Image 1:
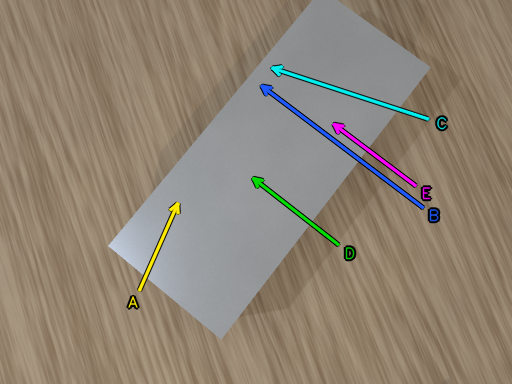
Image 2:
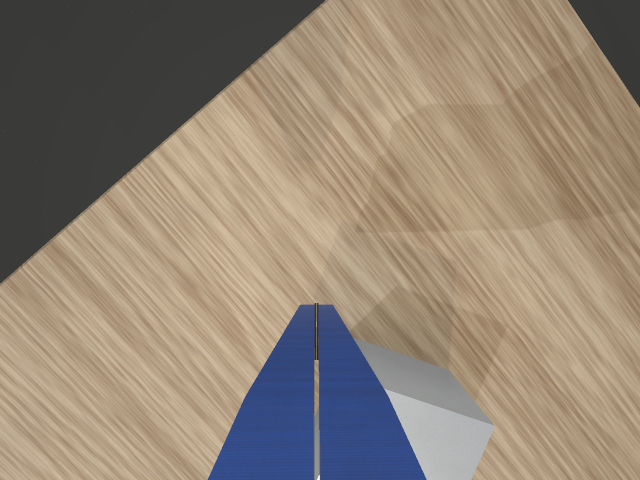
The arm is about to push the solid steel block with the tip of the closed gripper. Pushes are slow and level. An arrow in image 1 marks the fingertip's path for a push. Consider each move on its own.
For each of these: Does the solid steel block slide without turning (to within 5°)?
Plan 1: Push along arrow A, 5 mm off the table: No
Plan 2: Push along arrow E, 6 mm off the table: No
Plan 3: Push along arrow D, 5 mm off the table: No
